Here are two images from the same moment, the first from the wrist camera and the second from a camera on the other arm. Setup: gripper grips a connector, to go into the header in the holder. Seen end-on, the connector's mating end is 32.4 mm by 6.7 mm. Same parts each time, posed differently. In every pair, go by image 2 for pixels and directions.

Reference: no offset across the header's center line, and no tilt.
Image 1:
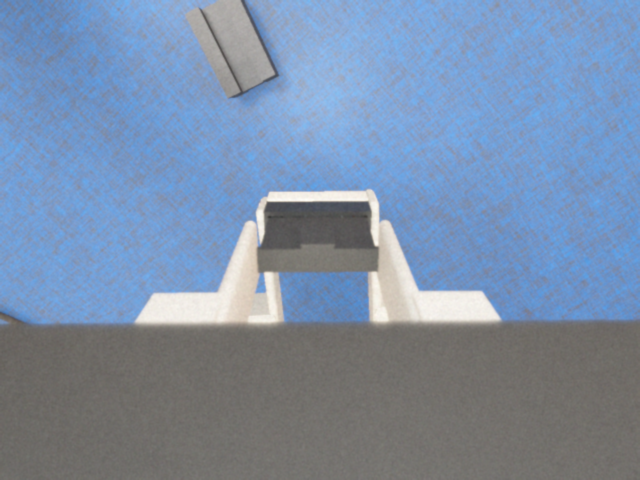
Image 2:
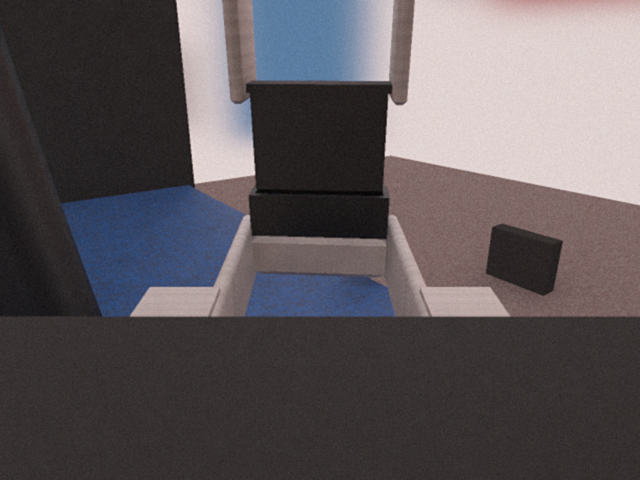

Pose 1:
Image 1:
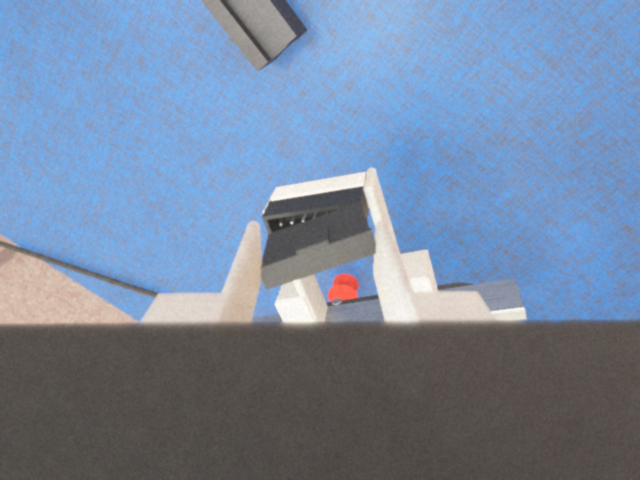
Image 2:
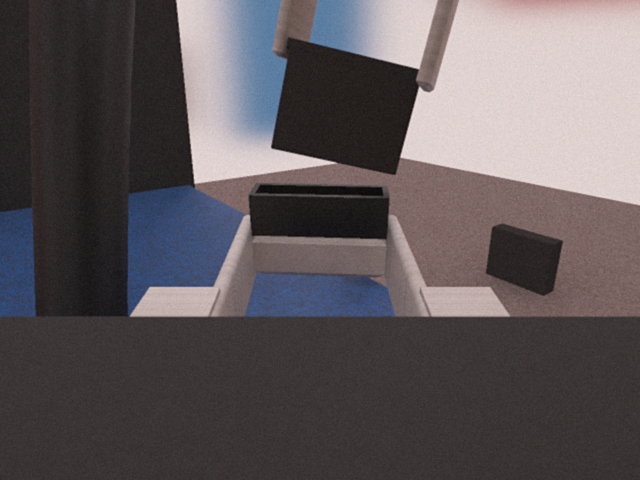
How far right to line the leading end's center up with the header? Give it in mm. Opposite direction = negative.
-3
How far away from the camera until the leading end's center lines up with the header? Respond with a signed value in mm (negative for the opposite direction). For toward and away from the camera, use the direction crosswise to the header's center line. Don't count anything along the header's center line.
-2
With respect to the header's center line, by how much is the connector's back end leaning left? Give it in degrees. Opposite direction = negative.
-12
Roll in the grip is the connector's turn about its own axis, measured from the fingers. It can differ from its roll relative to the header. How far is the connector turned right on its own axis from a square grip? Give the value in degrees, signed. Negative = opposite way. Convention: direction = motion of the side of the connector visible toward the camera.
20
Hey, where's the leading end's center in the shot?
(332, 160)
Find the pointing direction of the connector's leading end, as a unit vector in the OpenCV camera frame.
[-0.22, 0.93, 0.28]

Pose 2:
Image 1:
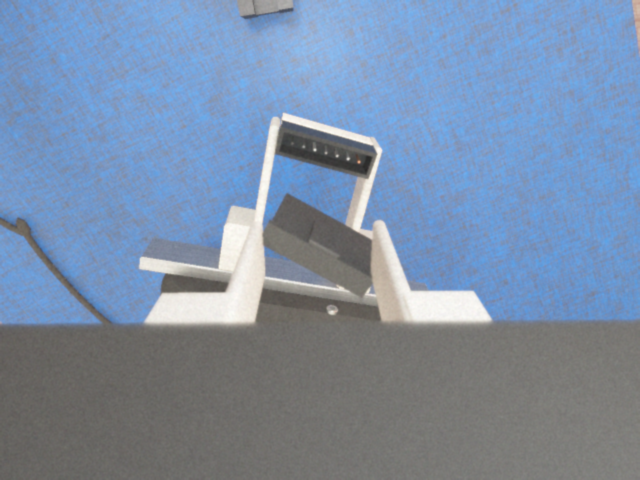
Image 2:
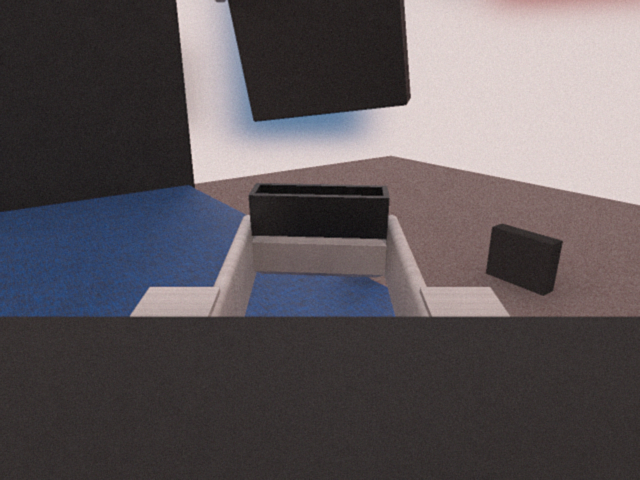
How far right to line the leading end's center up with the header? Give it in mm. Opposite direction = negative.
-2
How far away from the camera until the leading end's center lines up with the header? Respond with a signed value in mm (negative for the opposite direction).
17
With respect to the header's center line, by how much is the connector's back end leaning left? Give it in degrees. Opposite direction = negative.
9
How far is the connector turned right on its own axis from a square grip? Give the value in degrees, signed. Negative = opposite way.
-29
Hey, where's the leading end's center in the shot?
(330, 111)
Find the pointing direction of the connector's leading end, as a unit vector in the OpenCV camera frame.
[0.15, 0.90, 0.42]

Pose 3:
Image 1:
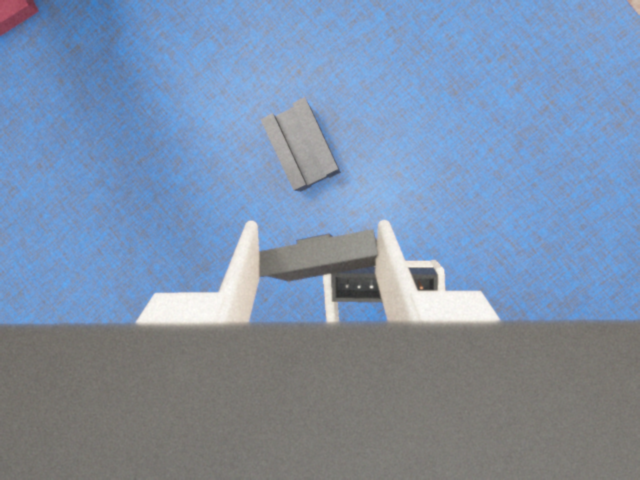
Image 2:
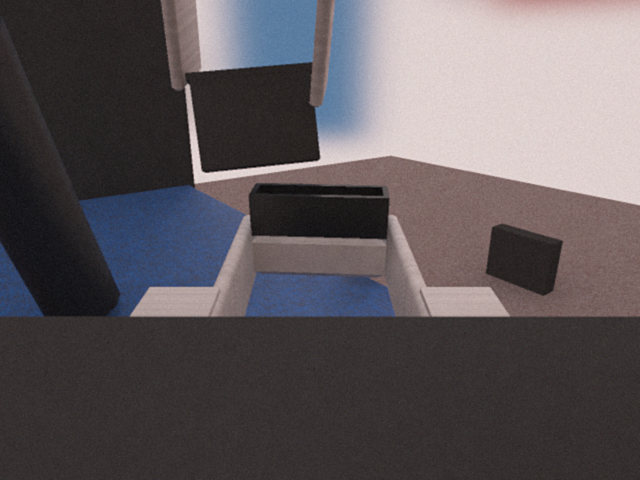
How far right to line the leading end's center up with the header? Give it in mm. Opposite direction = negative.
15
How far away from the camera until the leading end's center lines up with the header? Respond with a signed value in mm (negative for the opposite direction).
-11
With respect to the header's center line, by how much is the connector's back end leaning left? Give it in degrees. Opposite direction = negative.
5
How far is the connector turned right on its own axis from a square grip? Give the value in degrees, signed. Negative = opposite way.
8
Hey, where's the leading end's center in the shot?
(262, 166)
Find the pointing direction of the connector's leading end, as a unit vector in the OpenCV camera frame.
[0.11, 0.99, 0.12]
